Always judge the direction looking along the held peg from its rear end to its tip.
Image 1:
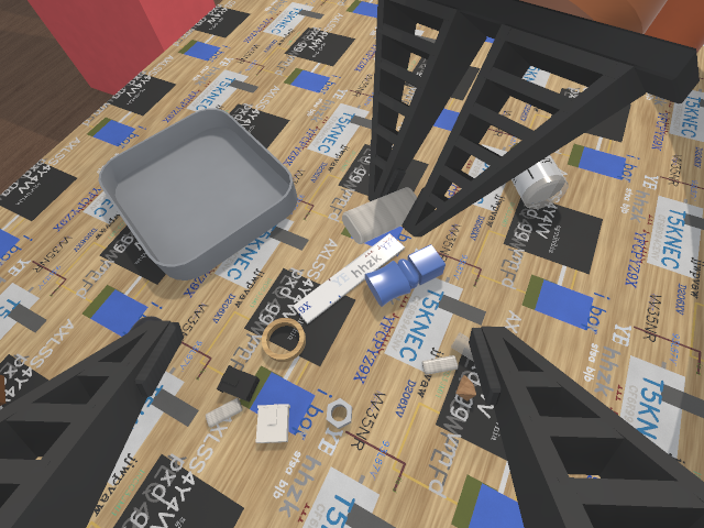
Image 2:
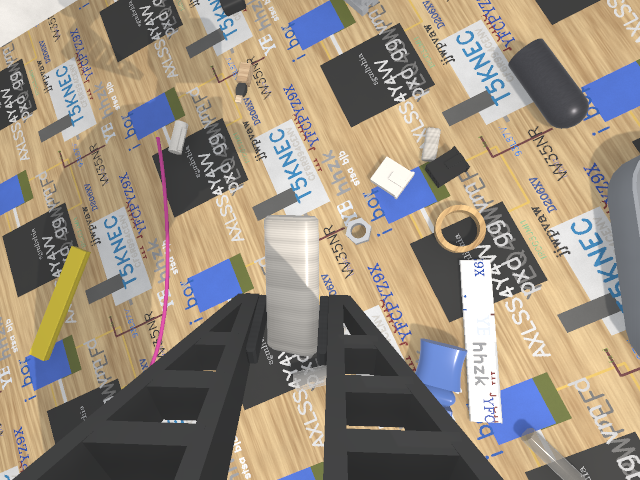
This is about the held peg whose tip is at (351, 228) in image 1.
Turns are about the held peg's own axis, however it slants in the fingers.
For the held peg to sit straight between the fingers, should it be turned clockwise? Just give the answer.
Yes
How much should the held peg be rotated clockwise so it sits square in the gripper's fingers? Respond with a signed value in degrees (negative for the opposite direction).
+23
